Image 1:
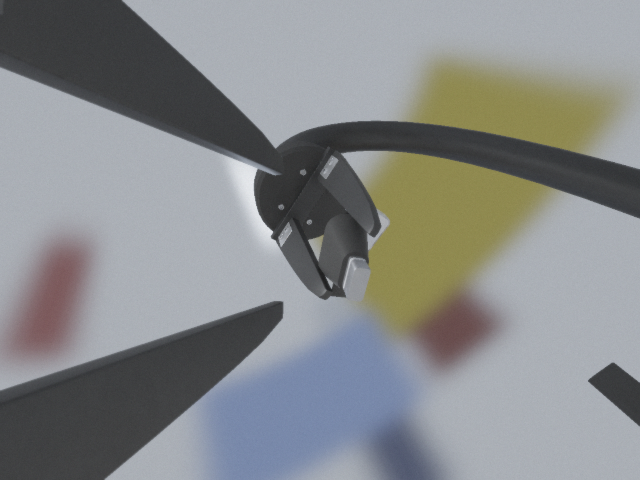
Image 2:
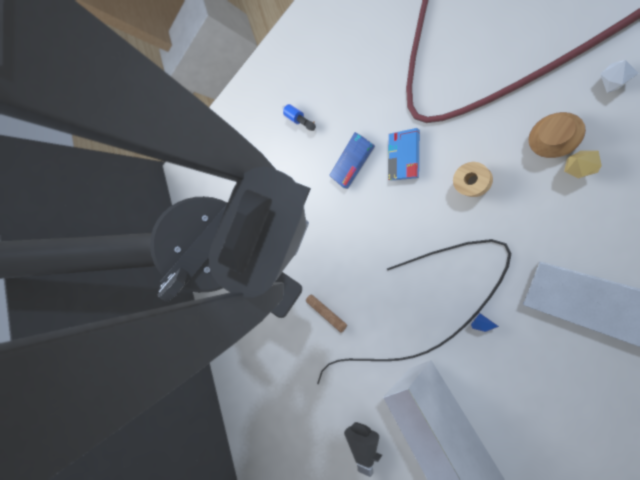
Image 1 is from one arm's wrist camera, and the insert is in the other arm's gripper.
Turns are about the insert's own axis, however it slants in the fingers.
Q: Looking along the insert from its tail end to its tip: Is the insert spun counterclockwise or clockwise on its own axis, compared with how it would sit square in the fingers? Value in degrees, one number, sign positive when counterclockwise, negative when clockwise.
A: -23
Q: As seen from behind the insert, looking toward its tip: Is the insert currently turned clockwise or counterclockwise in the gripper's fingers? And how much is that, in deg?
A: clockwise, 23 degrees
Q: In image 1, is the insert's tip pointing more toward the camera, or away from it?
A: toward
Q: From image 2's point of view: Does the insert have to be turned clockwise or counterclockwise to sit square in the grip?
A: counterclockwise
